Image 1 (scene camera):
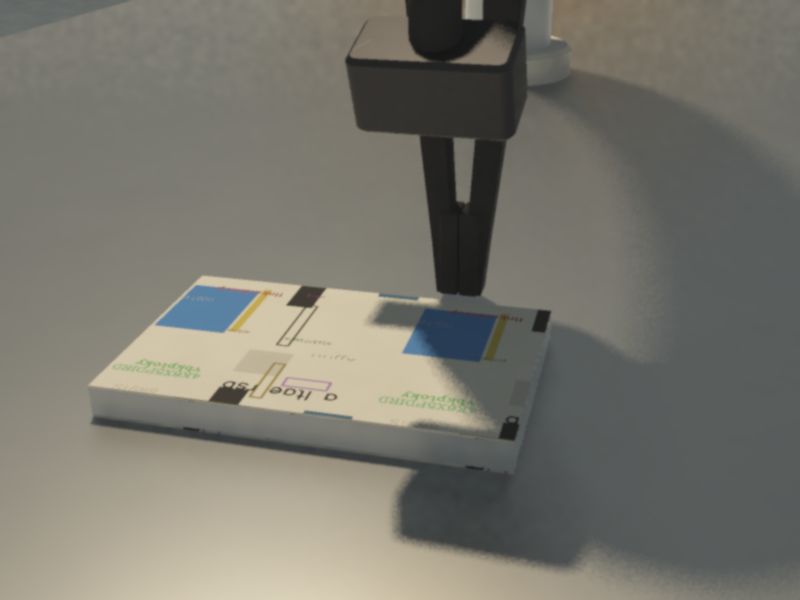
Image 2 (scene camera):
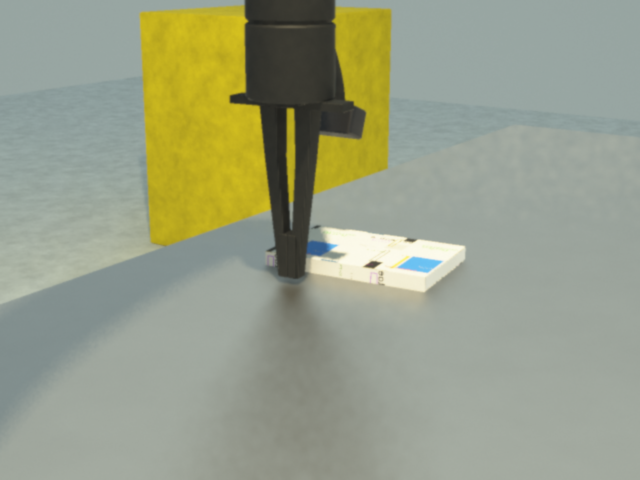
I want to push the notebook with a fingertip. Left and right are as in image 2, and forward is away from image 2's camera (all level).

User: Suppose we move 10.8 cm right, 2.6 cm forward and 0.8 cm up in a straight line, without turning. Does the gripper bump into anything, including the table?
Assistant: Yes.
